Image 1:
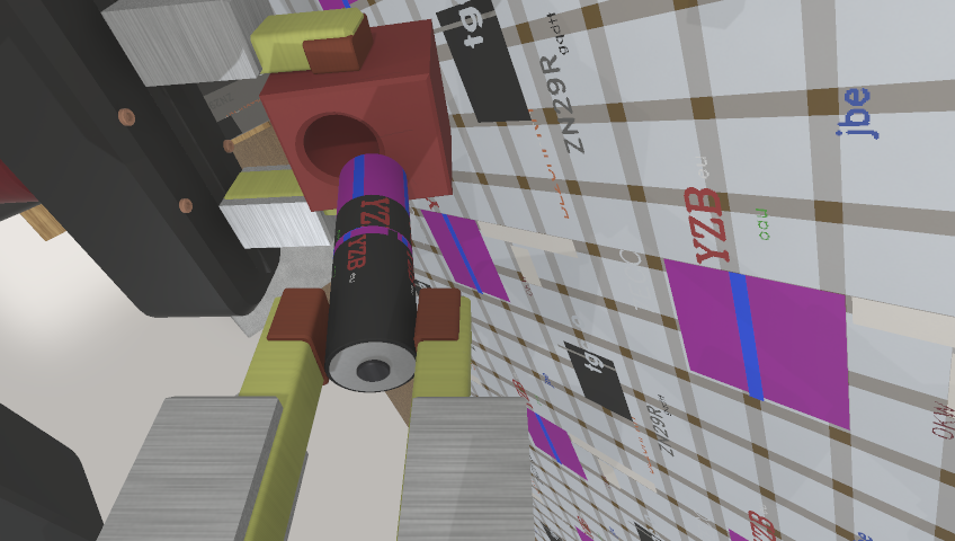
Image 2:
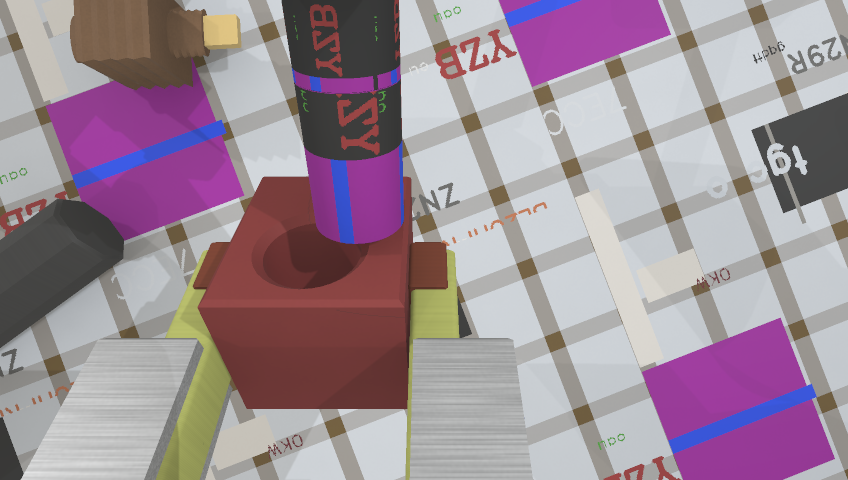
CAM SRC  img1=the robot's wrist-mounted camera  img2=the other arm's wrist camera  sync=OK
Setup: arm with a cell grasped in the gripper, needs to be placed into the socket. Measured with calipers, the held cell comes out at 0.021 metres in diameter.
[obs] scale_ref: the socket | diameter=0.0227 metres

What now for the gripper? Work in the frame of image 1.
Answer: Tilt the cell's tail end 5° left, pivoting on its tip. Shift the cell 11.3 mm left and 6.5 mm closer to the camera. Then slide it straight in.
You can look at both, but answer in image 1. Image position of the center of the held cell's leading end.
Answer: (373, 181)
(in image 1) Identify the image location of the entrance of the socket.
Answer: (340, 151)
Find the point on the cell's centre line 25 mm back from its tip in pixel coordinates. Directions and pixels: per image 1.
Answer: (373, 234)
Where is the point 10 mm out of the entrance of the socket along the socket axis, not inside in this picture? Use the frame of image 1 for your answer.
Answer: (336, 171)
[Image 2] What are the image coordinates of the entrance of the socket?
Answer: (311, 246)
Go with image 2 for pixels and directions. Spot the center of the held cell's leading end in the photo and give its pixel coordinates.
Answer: (360, 219)
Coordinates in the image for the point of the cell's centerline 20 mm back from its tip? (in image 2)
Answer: (353, 141)
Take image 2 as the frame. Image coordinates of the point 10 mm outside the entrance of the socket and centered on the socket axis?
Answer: (303, 212)
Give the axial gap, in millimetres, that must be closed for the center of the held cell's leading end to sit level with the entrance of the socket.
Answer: 2.1 mm
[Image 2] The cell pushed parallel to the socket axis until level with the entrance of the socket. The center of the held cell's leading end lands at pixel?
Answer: (361, 226)
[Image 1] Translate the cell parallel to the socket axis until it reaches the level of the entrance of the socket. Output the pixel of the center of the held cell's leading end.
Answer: (374, 177)
